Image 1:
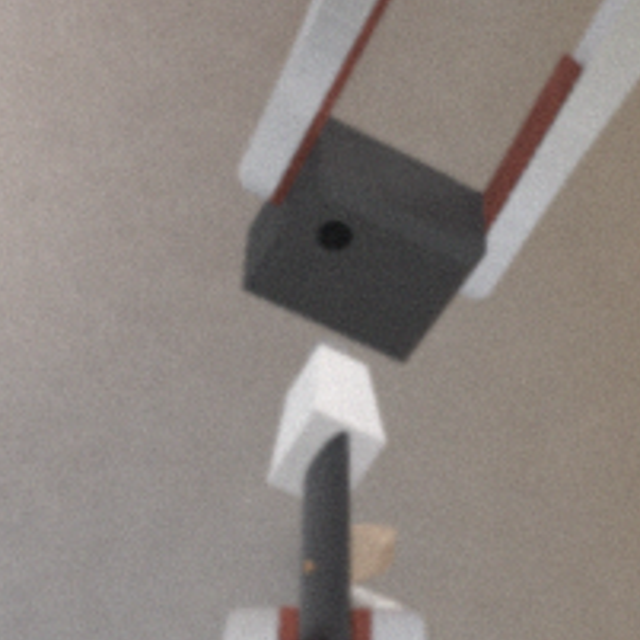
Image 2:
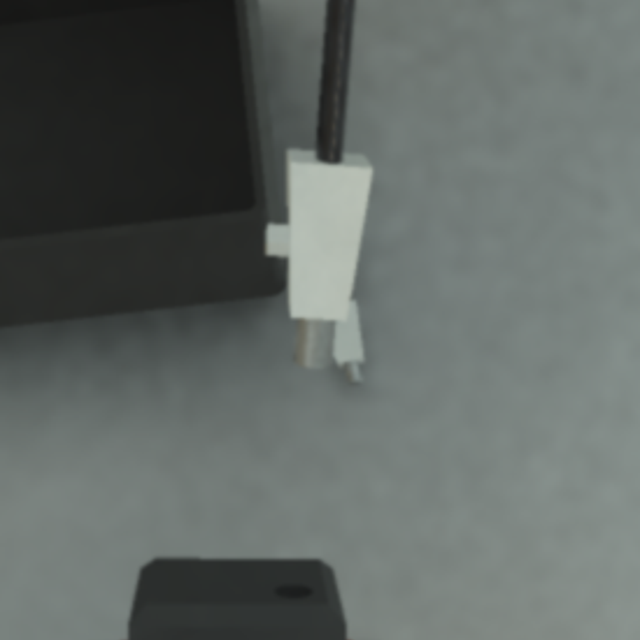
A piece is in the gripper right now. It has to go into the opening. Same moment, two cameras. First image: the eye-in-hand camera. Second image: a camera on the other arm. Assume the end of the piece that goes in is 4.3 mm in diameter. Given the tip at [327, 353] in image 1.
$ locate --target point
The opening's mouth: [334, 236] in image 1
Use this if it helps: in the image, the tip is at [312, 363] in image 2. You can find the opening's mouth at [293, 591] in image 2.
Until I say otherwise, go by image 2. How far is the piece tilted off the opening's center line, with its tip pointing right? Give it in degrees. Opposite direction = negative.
-3.0
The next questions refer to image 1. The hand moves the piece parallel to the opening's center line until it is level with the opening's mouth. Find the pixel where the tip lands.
[333, 217]
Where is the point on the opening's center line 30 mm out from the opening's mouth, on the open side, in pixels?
[328, 387]
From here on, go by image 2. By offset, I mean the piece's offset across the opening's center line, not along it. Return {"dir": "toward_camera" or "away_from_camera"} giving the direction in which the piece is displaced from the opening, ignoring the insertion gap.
{"dir": "toward_camera"}
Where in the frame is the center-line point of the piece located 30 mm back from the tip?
[335, 77]
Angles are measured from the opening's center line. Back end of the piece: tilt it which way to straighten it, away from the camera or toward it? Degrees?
Away from the camera, 7.0°
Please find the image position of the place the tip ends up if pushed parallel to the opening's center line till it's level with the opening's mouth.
[307, 598]
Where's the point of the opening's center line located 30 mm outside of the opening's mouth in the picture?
[298, 336]
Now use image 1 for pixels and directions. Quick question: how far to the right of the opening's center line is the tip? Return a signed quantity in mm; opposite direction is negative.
-0.2
